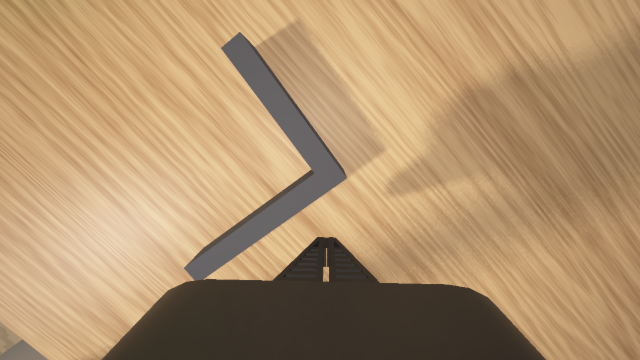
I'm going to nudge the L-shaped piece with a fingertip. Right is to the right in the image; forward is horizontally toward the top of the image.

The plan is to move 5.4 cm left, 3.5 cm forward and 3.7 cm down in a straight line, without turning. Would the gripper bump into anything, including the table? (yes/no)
yes
